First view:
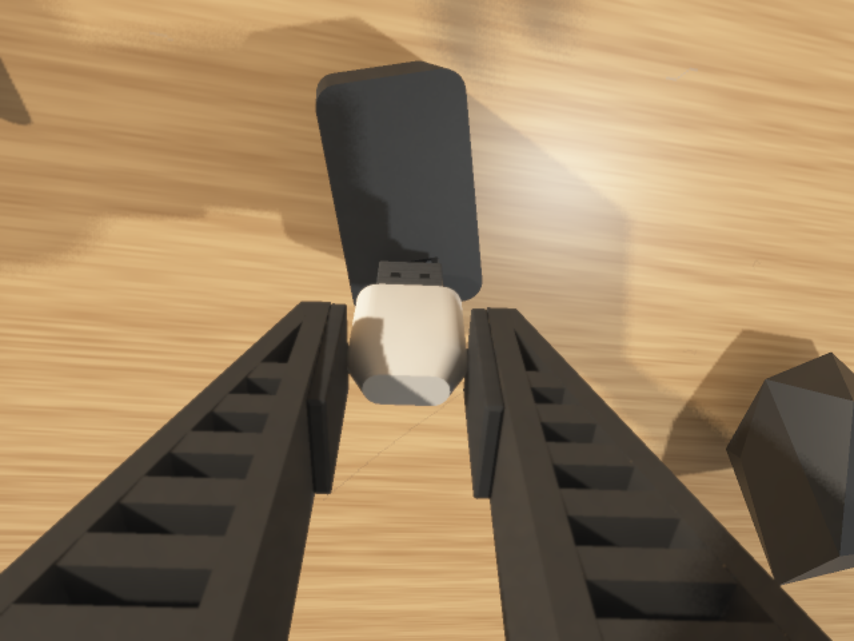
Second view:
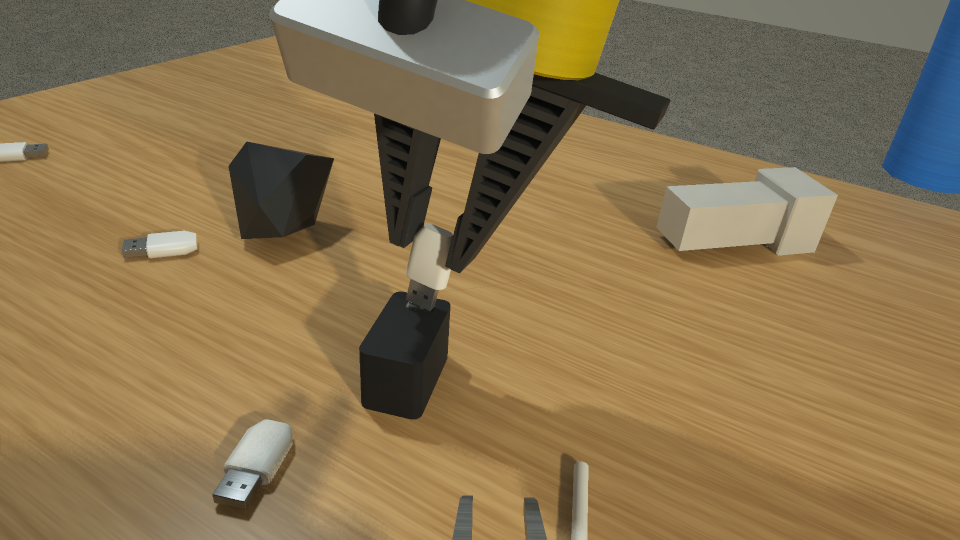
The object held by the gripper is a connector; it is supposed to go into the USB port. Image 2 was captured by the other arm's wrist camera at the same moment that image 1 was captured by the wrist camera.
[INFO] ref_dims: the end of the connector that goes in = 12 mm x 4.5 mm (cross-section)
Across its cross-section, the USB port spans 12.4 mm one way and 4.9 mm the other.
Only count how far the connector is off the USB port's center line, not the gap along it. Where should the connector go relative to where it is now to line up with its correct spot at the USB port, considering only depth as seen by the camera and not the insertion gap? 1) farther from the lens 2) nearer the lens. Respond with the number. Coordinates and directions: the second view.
1

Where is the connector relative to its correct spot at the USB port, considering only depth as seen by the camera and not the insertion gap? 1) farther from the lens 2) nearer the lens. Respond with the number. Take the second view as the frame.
2

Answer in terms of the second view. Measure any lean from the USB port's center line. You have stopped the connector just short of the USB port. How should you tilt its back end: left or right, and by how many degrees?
Left, 10°

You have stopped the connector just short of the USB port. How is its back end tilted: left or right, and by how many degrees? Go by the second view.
Right, 10°

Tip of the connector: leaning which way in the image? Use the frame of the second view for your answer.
Left

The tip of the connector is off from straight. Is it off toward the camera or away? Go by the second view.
toward

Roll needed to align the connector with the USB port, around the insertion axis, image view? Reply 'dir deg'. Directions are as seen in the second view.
ccw 9

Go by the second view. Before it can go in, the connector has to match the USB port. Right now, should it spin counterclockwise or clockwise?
counterclockwise
